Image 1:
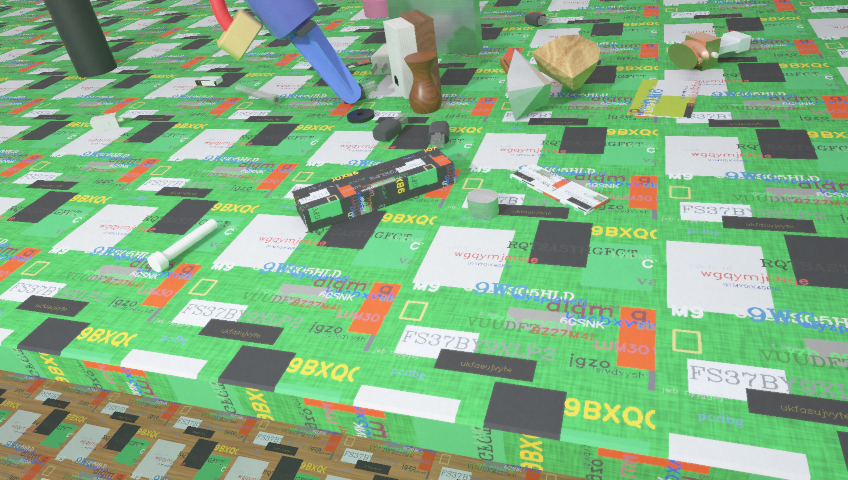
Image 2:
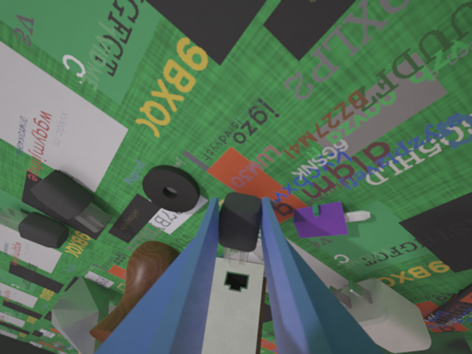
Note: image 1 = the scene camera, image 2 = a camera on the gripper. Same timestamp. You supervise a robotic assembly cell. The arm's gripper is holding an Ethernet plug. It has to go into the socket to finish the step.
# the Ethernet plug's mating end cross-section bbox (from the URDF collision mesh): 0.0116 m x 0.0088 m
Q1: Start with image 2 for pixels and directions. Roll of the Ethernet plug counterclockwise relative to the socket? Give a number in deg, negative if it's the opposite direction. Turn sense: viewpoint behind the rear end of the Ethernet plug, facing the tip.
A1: -3
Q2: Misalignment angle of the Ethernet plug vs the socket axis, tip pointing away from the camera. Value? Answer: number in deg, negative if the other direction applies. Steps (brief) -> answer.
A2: Tip at (236, 258)
30 mm back along its center line: (240, 216)
If it were straight, that would be at (236, 220)
The difference has a component of 3.6 px farther from the camera
At about 1.75 px/mm, that's 3.6 / 1.75 = 2.1 mm
Its rear end leans asin(2.1 / 30) = 4° that way, so its tip points closer to the camera
Answer: -4
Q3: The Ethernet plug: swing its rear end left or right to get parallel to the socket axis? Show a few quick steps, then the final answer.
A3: Tip at (236, 258)
30 mm back along its center line: (240, 216)
If it were straight, that would be at (236, 220)
The difference has a component of 4.6 px right
At about 2.27 px/mm, that's 4.6 / 2.27 = 2.0 mm
Its rear end leans asin(2.0 / 30) = 4° that way, so its tip points left
Answer: left
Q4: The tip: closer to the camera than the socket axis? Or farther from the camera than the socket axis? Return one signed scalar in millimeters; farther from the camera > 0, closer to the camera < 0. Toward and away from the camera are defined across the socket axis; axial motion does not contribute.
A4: -0.1
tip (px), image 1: (376, 86)
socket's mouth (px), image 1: (396, 81)
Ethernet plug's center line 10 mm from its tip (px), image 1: (367, 89)
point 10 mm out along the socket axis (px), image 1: (387, 83)
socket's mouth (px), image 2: (236, 279)
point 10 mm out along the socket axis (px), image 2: (236, 271)
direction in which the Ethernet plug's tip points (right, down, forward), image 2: [-0.06, 0.81, 0.59]
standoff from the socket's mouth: 23.2 mm
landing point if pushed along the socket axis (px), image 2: (236, 280)
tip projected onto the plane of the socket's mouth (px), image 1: (396, 81)
